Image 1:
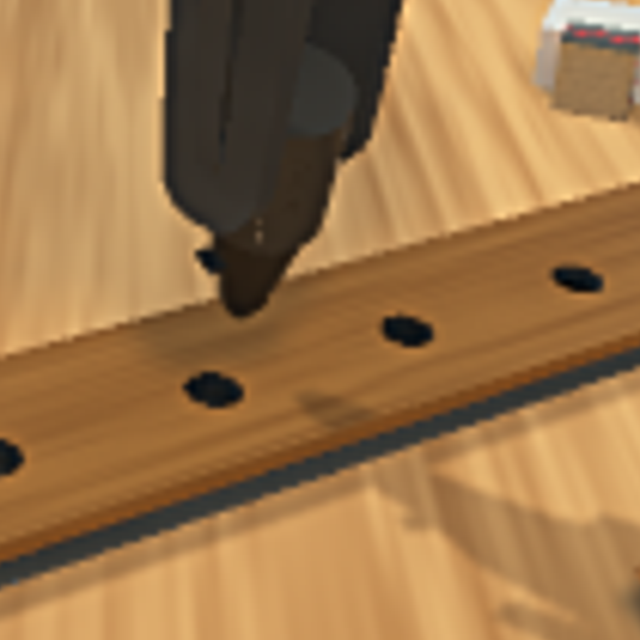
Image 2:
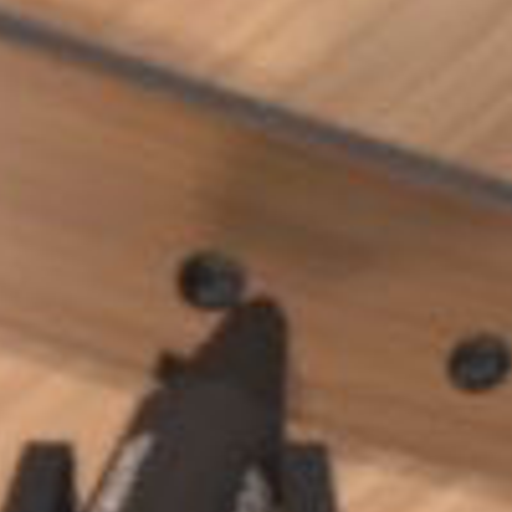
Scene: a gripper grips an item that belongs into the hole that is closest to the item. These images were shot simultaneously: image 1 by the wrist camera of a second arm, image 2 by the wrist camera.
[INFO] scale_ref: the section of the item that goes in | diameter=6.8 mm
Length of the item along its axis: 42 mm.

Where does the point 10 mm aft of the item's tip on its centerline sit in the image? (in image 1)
[250, 261]

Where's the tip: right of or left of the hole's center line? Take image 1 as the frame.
right

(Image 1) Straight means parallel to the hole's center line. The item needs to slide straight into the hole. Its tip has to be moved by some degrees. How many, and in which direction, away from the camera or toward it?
19 degrees, toward the camera.

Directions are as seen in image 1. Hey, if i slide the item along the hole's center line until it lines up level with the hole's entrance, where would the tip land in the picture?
[231, 367]

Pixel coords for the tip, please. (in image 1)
[239, 308]

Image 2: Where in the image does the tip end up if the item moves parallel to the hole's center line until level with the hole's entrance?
[262, 270]

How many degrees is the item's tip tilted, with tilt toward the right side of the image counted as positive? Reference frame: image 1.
-3°

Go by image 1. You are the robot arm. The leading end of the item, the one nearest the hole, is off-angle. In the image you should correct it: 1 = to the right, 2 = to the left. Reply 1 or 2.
1

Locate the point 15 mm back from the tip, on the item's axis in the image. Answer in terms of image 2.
[227, 401]

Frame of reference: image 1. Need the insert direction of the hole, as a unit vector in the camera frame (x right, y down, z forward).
[-0.09, 0.88, 0.47]

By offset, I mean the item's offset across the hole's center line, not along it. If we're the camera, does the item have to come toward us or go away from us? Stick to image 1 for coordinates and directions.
toward us

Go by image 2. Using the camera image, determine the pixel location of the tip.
[265, 306]

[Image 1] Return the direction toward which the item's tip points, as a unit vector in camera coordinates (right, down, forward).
[-0.10, 0.67, 0.74]

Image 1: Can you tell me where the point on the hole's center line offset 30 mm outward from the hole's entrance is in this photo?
[240, 190]

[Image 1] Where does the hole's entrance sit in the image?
[213, 389]

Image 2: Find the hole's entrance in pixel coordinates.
[210, 281]

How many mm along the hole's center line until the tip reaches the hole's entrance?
9.4 mm

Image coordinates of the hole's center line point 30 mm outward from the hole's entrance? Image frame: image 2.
[206, 416]
